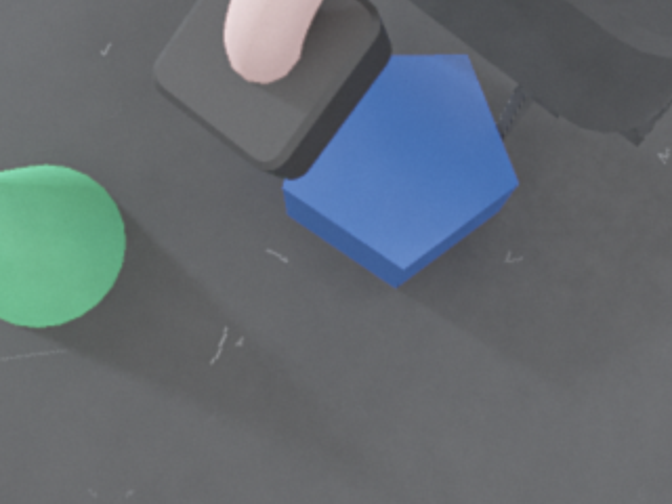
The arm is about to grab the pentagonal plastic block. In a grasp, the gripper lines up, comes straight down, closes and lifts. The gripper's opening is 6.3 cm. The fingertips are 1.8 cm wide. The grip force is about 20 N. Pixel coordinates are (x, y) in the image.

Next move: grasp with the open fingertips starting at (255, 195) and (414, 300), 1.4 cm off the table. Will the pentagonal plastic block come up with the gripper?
Yes.
